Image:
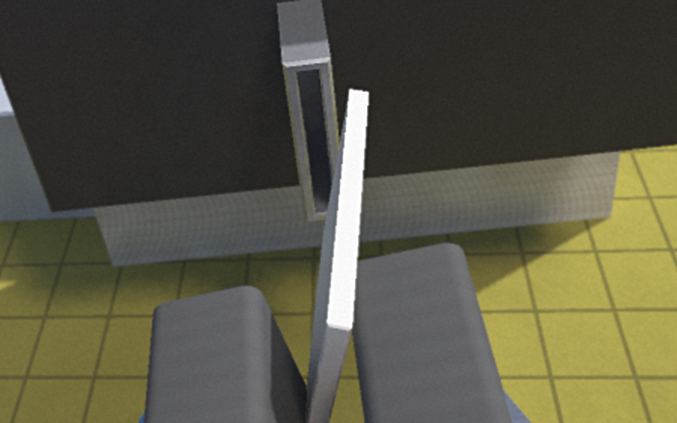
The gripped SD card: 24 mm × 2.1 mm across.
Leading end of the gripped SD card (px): (344, 165)
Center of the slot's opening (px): (317, 147)
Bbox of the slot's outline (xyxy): [296, 70, 335, 214]
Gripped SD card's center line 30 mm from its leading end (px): (323, 385)
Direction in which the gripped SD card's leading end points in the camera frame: [0.19, -0.58, 0.79]
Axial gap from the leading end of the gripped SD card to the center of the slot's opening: 6.2 mm
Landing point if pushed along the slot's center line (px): (339, 131)
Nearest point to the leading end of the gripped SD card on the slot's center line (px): (321, 180)

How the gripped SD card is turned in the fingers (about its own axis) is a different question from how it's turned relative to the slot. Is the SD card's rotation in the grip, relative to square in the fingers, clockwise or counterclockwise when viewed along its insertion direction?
Clockwise

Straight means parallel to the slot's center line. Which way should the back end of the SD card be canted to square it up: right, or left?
It should be canted right.

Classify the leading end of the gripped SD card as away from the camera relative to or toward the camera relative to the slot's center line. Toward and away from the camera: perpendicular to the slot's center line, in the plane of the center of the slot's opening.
Toward

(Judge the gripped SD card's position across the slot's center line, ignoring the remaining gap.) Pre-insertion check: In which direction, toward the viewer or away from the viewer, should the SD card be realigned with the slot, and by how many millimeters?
Away from the viewer, 2.1 mm

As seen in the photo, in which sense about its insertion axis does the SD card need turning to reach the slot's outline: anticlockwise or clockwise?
anticlockwise

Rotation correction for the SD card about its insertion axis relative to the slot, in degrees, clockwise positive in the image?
-12.1
